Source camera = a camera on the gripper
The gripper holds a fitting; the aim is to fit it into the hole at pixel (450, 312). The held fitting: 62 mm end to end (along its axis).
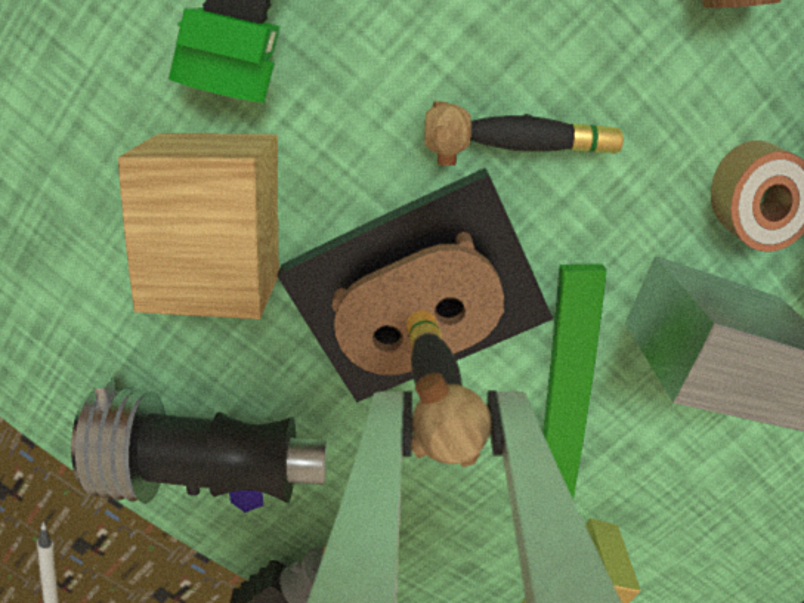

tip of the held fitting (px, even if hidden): (421, 323)
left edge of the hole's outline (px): (434, 313)
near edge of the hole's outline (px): (448, 298)
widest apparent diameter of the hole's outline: 31 px
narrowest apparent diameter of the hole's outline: 27 px
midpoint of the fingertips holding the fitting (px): (449, 400)
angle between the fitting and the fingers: 8°
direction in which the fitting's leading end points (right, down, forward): [-0.11, -0.34, 0.93]
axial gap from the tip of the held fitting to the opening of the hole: 0.0210 m
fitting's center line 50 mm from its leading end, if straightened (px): (426, 430)
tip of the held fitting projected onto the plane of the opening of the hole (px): (419, 291)

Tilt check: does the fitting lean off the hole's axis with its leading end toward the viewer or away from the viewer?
away

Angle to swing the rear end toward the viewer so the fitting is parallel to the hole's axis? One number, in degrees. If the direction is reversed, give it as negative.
-5

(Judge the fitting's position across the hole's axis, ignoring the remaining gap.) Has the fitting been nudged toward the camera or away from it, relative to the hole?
Toward it

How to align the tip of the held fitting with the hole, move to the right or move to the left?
right
